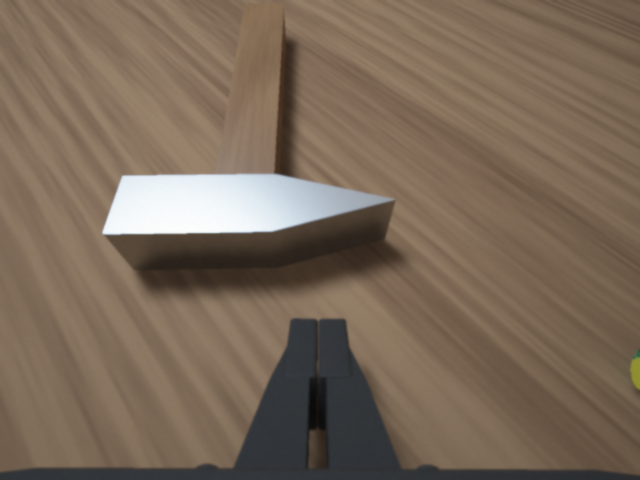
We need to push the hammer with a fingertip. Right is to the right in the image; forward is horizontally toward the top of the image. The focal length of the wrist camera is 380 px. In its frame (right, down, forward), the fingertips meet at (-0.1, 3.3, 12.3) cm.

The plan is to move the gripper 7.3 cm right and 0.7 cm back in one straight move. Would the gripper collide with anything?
No.

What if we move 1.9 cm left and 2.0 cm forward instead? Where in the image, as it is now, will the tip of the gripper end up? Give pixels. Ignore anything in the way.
(264, 286)

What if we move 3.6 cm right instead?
(428, 342)

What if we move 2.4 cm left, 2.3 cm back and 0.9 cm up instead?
(228, 413)

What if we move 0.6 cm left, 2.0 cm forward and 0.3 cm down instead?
(302, 288)

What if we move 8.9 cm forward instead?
(318, 147)
